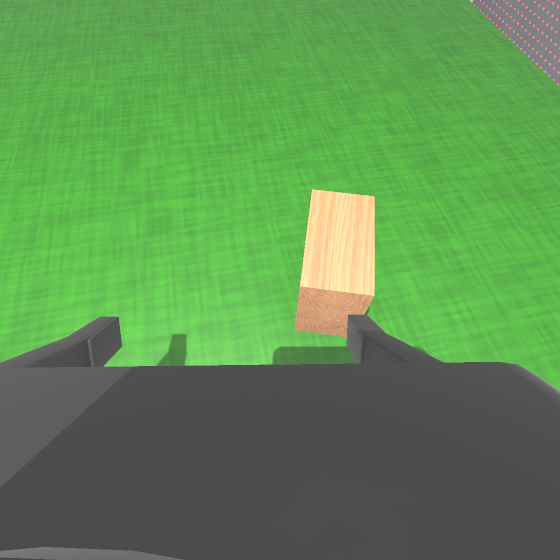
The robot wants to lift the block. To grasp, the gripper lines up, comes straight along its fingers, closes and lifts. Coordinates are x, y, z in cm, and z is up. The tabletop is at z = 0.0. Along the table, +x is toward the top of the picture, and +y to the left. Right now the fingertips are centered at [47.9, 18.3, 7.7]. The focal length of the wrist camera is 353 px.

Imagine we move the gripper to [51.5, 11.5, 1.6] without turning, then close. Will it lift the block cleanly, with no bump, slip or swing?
Yes.
